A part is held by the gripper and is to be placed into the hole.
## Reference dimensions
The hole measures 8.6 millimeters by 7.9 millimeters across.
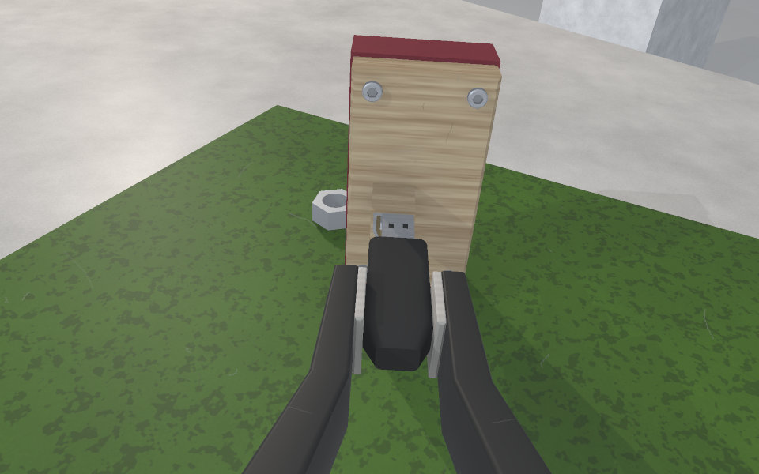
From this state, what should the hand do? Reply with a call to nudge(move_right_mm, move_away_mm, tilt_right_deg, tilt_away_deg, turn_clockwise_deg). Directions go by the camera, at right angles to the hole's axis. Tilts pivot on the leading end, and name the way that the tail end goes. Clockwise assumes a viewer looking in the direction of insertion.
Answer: nudge(-1.3, 2.4, 0, 0, 0)
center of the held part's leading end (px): x=397, y=225
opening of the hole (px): x=392, y=228
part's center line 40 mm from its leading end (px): x=397, y=335
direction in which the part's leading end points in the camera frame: [0.02, -0.58, 0.81]
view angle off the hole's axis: 35°
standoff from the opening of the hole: 0.18 cm
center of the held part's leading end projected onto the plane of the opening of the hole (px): x=397, y=221
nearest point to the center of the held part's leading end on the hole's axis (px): x=392, y=232
